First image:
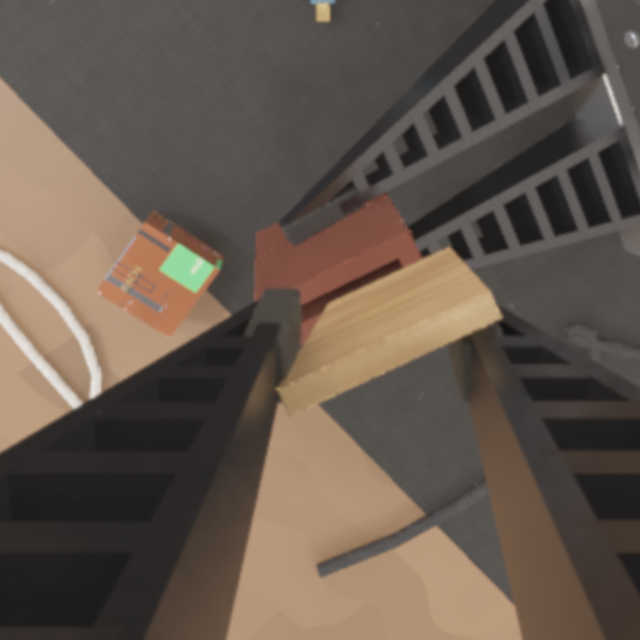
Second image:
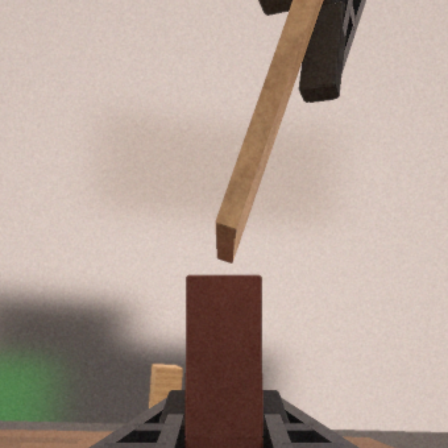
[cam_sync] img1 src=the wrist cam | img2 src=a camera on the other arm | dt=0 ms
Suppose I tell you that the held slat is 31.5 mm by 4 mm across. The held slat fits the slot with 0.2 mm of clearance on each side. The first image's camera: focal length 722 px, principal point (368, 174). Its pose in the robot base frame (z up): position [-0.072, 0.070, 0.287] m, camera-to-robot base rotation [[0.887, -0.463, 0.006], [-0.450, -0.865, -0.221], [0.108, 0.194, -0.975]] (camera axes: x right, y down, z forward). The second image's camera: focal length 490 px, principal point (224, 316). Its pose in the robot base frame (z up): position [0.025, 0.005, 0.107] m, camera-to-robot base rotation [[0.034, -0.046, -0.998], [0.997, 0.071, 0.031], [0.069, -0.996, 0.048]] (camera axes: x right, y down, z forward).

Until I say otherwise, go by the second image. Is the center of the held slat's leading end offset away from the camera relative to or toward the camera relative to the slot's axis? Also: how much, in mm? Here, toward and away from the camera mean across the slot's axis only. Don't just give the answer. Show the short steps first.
The second image: tip at (224, 246), slot at (224, 286)
The first image: tip at (392, 283), slot at (343, 293)
Let g be the gap along the axis, d the offset away from the second image's camera, and s the offset to the right in the second image
s ≈ 0.2 mm
In the second image it looks 8.3 mm out along the axis: 0.99 g - 0.11 d = 8.3
In the first image it looks 11.7 mm across the axis (right is positive): -0.98 d - 0.2 s = 11.7
Solving: g = 7.1 mm, d = -12.0 mm
Final answer: toward, 12.0 mm
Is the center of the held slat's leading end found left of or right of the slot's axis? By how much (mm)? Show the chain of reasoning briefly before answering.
Tip at (224, 246), slot at (224, 286)
Gap along the axis ≈ 7.1 mm
Pushed straight in, it lands at (224, 280)
Its miss has a component of 0.9 px right
Scale that way ≈ 4.5 px/mm
Offset = 0.9 / 4.5 = 0.2 mm
Final answer: right, 0.2 mm
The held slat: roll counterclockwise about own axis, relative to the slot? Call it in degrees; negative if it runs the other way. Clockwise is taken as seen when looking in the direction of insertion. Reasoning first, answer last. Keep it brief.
Across its tip, its midline runs from (215, 243) to (234, 249)
Matched to the slot, that would run from (215, 243) to (234, 249)
So it's rolled about 0°
Final answer: 0
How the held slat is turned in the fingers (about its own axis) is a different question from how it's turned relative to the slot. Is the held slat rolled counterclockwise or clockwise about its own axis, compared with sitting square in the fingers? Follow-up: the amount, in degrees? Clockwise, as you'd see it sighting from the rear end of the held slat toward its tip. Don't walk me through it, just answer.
counterclockwise, 25°
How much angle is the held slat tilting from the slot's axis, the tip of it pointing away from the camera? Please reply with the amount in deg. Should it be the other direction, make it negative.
-3
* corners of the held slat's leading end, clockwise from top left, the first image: (328, 303), (449, 247), (456, 262), (335, 318)
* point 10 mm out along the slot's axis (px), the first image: (348, 311)
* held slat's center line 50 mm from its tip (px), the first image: (390, 321)
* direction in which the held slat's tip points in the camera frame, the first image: [0.04, 0.02, 1.00]
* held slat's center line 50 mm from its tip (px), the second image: (298, 34)
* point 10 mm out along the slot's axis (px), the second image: (224, 243)
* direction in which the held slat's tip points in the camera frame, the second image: [-0.32, 0.94, -0.08]
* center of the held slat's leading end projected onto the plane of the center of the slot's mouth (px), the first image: (387, 271)
